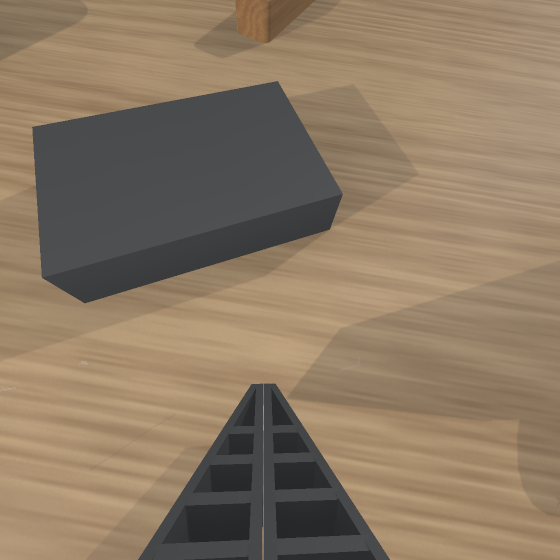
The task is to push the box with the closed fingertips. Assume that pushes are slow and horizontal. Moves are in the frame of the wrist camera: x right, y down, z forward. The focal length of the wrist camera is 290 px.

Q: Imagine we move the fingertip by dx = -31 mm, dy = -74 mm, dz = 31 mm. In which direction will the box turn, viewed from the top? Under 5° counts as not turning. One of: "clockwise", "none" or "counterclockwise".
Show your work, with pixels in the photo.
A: The push goes from (263, 403) to (198, 210).
In the photo, it goes mostly up.
The center of mass is at (190, 181).
The push's line passes through the center of mass.
Pushing up, through the center of mass, slides it with almost no turn.
Answer: none

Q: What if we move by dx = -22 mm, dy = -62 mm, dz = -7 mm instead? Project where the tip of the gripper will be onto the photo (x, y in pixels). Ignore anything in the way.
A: (191, 217)

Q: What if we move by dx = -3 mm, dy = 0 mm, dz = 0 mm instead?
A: (255, 403)

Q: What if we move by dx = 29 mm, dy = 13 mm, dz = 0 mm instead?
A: (349, 441)
